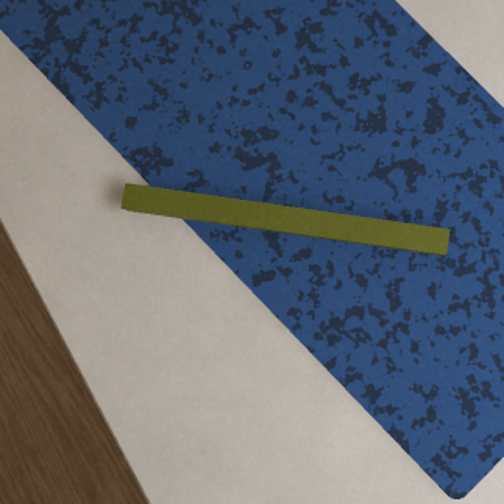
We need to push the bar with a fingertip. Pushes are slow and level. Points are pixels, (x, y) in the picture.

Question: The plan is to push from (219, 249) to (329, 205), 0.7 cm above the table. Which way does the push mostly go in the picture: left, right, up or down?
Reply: right

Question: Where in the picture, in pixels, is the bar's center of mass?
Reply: (286, 220)

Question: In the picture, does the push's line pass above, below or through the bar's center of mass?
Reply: Through it

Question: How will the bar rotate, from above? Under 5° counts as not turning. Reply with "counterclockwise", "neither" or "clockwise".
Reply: neither
